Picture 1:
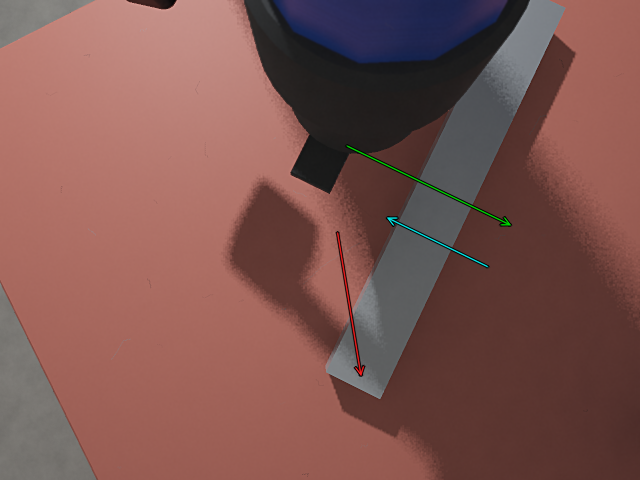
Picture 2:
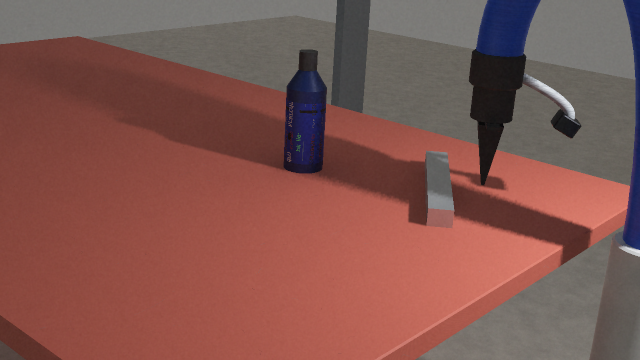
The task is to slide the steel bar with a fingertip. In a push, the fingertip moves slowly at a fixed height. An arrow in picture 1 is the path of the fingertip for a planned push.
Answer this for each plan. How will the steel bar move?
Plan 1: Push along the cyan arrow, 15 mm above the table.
It slides, and turns clockwise by about 20° (seen from above).
